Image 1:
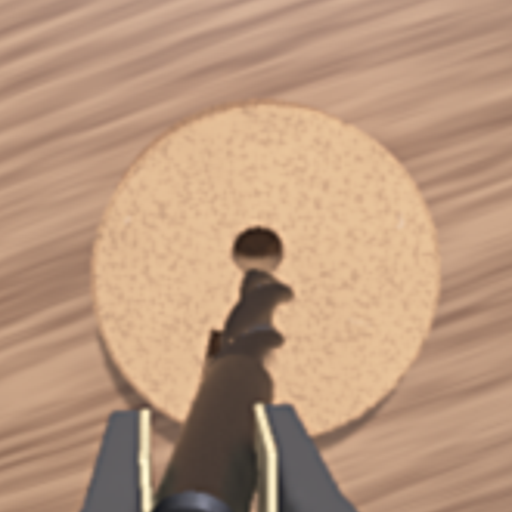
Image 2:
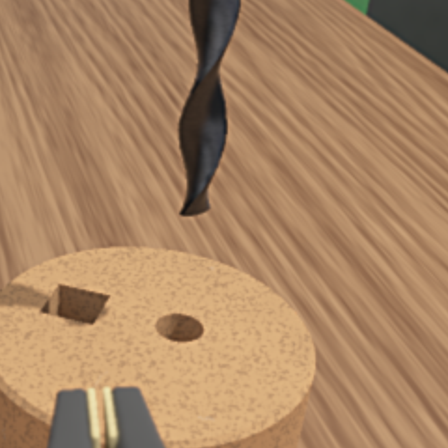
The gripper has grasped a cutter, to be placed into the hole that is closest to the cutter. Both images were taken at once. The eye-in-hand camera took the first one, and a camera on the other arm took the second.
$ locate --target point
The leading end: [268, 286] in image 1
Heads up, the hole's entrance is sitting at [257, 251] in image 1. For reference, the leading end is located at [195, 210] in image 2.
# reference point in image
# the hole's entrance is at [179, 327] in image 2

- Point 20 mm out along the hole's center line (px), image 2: [186, 270]
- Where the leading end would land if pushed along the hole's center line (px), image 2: [180, 327]
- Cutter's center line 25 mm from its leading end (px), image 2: [203, 119]
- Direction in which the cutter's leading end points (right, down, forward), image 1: [0.11, -0.32, 0.94]
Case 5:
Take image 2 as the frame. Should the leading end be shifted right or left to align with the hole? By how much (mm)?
0 mm
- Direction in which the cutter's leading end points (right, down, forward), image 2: [-0.06, 0.90, 0.43]
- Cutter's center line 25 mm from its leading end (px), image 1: [259, 318]
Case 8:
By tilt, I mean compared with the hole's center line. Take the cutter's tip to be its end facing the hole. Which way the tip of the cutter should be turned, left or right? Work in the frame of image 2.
It should be turned to the left.
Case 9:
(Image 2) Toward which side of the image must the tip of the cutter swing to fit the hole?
Left
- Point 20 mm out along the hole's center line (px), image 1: [262, 268]
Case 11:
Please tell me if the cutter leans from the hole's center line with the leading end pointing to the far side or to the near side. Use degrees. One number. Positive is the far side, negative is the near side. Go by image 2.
-9
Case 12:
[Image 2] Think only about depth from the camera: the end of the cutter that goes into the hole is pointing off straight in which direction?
Toward the camera
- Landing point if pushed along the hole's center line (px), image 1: [258, 251]
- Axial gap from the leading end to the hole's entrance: 39 mm
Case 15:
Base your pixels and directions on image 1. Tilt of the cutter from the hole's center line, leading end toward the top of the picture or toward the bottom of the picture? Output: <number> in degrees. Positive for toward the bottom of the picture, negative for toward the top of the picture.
-2
